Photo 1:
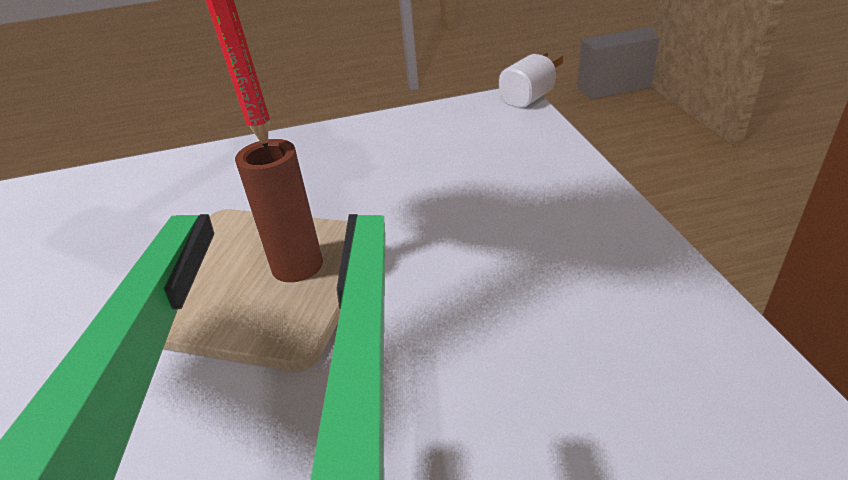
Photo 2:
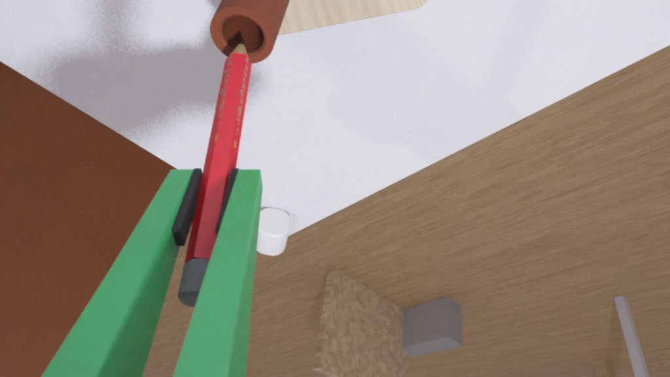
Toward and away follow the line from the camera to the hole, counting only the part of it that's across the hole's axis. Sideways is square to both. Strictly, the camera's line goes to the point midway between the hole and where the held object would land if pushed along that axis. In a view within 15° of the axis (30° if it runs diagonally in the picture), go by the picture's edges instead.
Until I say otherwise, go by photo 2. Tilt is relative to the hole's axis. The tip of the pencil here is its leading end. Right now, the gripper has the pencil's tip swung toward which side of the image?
Left
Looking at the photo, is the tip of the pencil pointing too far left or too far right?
It's pointing too far left.
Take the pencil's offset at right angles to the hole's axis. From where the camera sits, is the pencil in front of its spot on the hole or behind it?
behind
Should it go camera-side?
Yes.
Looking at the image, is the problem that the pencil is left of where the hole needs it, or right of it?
It's right of it.
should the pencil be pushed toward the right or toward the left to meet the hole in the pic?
toward the left
